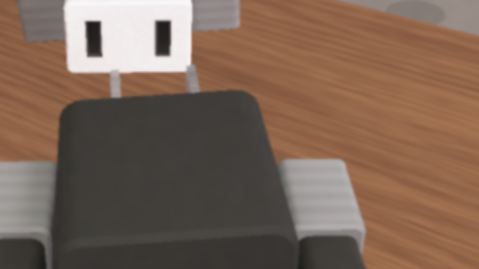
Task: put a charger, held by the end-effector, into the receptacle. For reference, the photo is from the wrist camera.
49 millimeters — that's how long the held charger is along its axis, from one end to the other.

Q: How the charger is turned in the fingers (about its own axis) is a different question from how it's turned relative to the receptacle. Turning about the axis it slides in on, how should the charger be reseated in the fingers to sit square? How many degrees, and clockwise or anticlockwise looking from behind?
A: 2 degrees clockwise

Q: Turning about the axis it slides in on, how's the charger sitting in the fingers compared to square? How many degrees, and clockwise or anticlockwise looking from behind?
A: 2 degrees anticlockwise

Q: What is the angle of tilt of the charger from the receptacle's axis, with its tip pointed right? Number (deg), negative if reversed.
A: -3

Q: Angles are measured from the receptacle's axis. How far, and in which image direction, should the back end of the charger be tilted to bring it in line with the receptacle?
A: 3° to the left

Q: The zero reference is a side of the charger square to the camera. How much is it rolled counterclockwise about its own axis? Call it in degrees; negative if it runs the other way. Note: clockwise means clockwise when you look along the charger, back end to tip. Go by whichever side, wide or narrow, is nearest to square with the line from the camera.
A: -3

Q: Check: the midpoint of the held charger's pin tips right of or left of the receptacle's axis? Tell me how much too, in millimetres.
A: 4.4 mm right

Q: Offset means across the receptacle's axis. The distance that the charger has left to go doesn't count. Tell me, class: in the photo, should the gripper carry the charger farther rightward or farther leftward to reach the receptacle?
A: It should carry it farther leftward.

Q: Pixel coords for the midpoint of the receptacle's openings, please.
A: (128, 38)

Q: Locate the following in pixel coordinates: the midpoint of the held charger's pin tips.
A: (153, 81)

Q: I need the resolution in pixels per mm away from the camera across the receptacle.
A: 4.7

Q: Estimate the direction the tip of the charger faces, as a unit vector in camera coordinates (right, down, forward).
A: [-0.06, -0.52, 0.85]

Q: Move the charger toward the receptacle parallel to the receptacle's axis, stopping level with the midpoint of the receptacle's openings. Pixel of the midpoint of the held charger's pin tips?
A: (152, 39)
